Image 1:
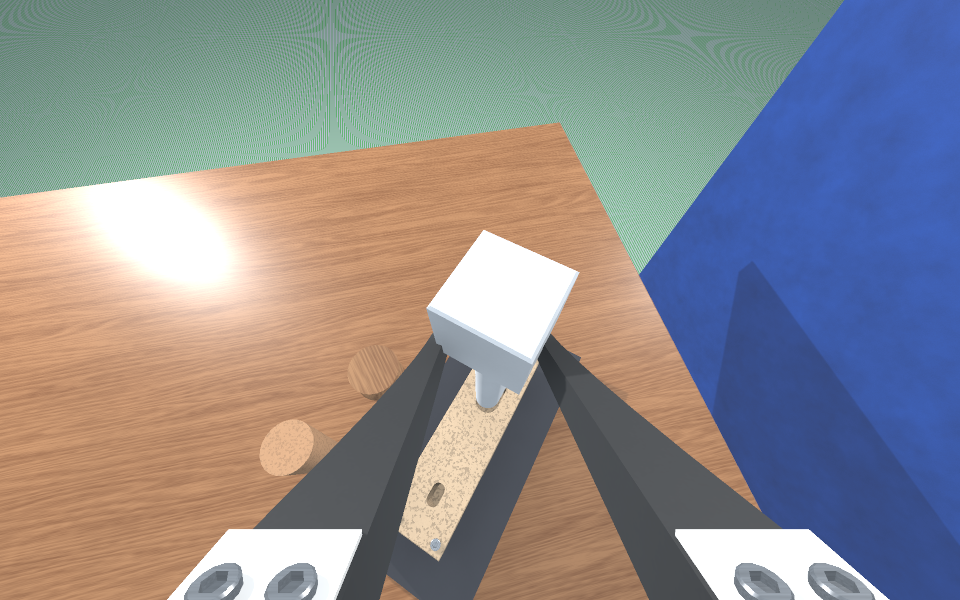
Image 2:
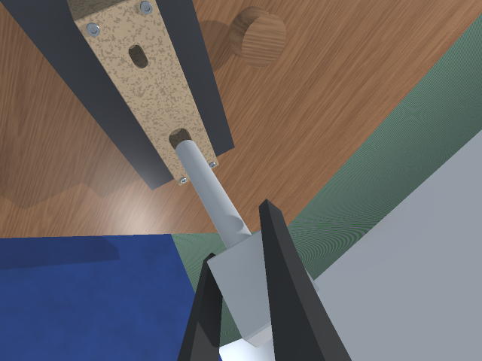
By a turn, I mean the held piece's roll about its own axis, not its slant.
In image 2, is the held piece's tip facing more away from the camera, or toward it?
away
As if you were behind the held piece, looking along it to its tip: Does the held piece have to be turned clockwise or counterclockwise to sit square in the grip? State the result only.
counterclockwise
